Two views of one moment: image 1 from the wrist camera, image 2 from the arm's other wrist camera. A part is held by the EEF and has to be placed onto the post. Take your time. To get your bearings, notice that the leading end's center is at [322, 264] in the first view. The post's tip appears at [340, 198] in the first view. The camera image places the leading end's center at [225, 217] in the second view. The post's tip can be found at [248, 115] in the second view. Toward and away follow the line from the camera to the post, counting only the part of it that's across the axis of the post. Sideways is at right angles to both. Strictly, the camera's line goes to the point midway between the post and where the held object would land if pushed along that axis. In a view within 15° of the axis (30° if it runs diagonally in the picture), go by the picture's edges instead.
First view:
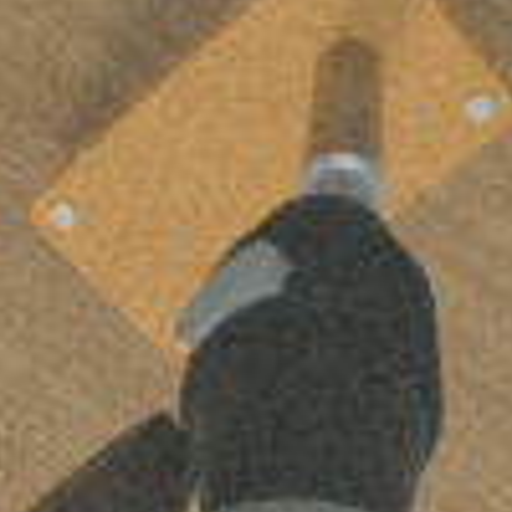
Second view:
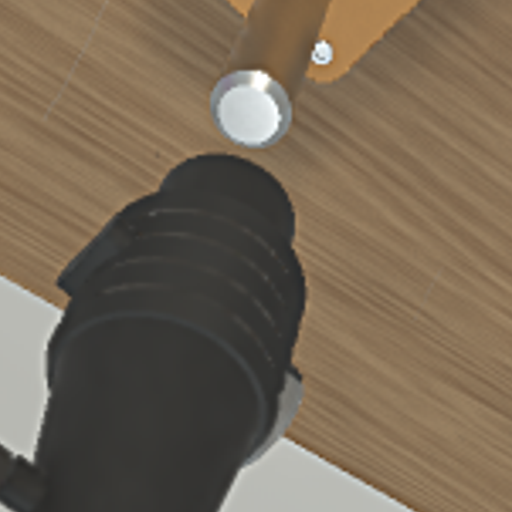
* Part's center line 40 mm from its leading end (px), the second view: [138, 453]
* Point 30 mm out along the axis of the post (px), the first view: [333, 306]
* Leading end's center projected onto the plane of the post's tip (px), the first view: [329, 188]
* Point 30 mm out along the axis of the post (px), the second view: [198, 243]
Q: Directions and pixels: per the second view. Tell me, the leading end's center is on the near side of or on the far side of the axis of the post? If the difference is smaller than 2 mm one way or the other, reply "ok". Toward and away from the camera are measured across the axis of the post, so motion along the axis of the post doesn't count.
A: ok
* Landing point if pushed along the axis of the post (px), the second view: [260, 124]
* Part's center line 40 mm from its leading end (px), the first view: [307, 471]
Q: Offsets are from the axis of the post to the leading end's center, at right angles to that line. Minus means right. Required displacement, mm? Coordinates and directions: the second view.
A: 2 mm
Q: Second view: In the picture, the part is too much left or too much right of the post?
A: Too much right
